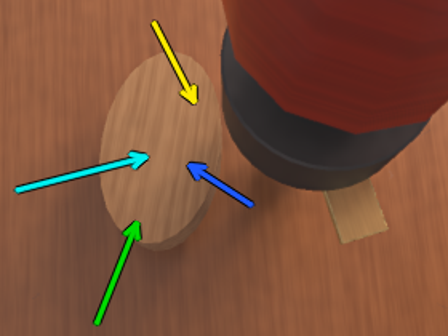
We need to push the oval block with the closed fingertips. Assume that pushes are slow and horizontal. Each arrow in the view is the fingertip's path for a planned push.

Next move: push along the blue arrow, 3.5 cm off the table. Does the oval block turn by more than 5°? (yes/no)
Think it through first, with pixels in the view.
The push goes from (251, 204) to (190, 165).
In the view, it goes mostly left.
The center of mass is at (164, 153). Projected to the push's height, it's at (162, 147).
The push's line passes through the center of mass.
Pushing left, through the center of mass, slides it with almost no turn.
Answer: no
